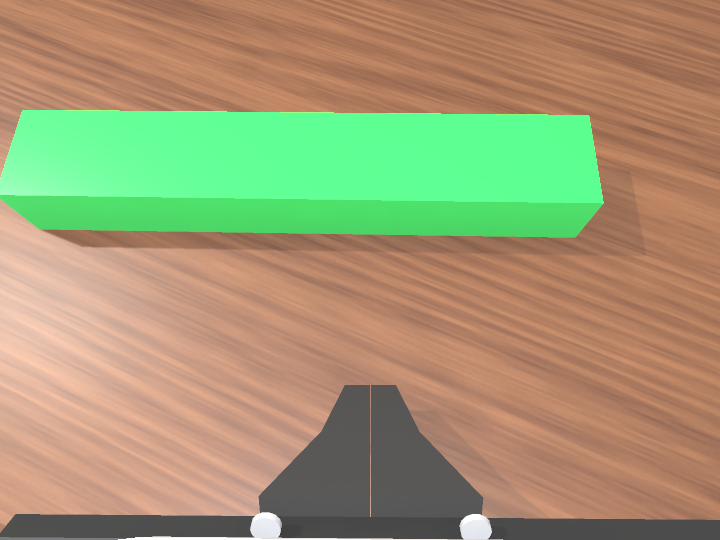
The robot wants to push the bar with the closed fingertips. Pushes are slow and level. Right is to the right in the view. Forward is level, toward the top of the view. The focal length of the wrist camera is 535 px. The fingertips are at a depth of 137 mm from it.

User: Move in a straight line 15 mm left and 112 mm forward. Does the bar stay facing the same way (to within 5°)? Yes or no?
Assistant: No

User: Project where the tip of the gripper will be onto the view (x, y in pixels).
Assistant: [322, 62]

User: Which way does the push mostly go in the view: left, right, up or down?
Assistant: up

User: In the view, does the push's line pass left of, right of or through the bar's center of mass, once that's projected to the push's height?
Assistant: Right of it
